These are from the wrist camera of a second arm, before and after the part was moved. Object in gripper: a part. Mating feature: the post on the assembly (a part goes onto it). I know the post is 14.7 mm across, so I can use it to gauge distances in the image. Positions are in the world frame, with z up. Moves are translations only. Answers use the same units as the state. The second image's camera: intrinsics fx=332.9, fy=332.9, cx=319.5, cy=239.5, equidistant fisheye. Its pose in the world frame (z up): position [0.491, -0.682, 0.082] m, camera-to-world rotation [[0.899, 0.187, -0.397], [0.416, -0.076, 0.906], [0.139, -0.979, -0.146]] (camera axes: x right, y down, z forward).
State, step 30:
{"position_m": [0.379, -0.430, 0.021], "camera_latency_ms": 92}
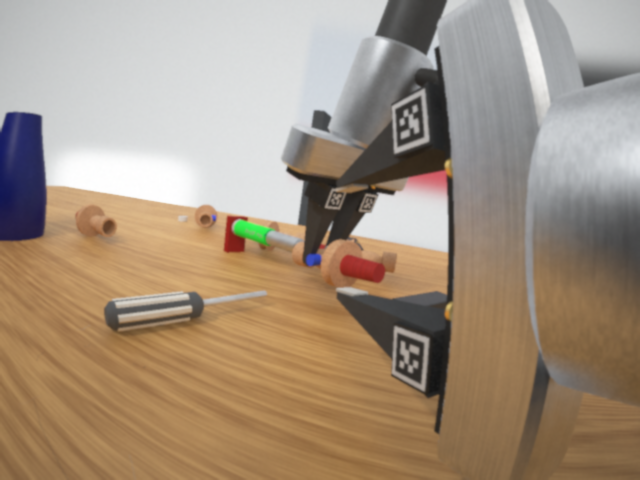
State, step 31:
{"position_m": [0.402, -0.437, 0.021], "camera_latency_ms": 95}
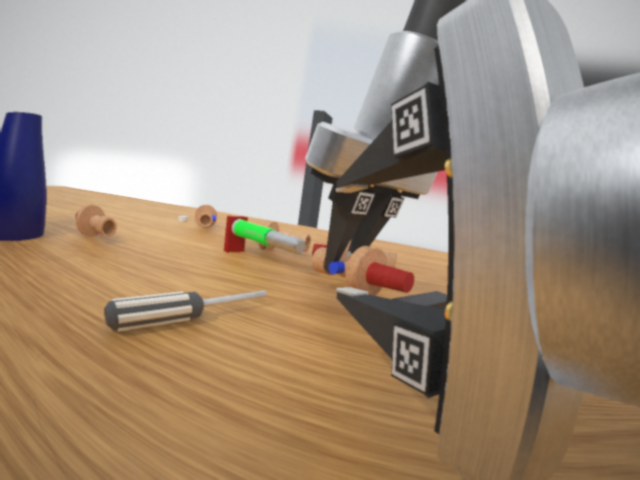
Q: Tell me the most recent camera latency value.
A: 95 ms
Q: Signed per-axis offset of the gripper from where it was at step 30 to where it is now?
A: [0.023, -0.007, 0.000]
